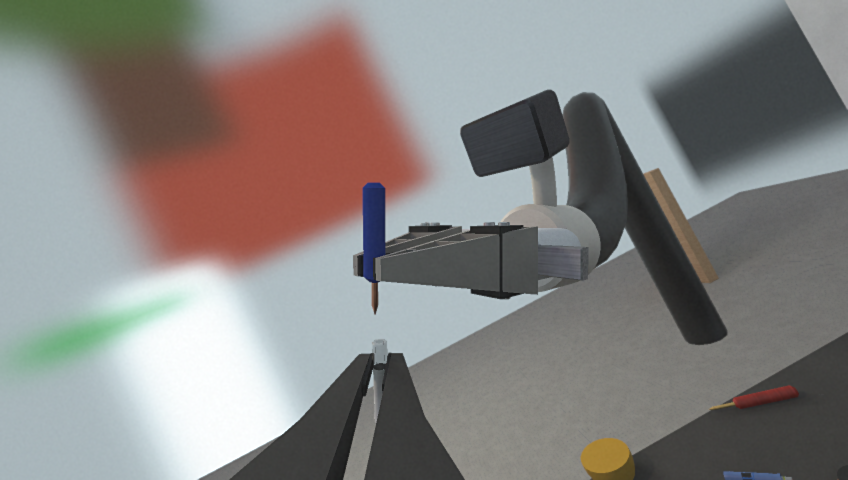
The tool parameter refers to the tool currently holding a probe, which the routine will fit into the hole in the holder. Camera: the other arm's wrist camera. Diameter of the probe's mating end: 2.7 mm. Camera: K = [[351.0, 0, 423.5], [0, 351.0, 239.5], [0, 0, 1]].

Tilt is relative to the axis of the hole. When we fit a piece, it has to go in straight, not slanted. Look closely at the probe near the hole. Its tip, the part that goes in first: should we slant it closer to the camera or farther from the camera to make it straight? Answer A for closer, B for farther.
A
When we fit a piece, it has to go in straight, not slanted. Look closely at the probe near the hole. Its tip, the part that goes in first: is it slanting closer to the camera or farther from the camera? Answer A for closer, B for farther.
B
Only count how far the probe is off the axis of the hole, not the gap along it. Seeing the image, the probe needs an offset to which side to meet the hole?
The right
